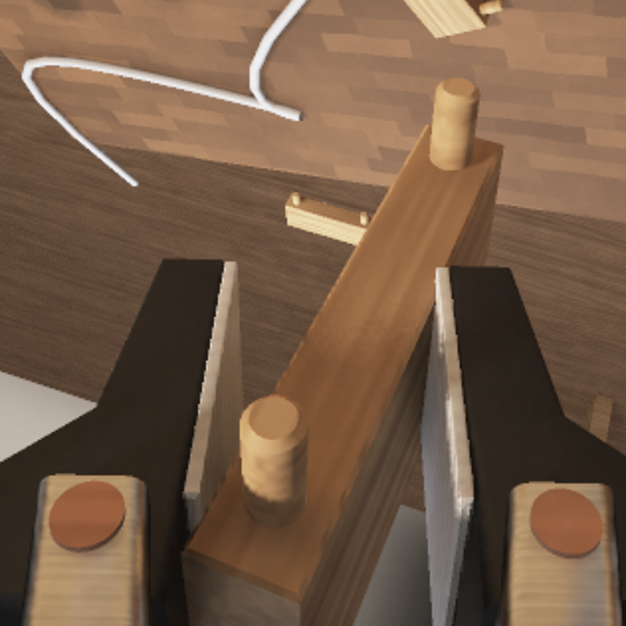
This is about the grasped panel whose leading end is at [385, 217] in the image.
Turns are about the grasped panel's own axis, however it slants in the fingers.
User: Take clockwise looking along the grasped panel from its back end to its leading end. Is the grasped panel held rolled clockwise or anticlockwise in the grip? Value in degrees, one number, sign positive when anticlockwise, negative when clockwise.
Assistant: +21

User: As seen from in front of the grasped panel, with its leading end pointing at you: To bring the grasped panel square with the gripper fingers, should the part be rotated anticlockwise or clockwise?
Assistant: Anticlockwise

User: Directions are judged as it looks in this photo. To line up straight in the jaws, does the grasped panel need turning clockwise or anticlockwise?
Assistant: Anticlockwise

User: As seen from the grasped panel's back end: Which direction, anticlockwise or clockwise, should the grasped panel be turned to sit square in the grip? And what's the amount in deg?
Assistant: 21° clockwise
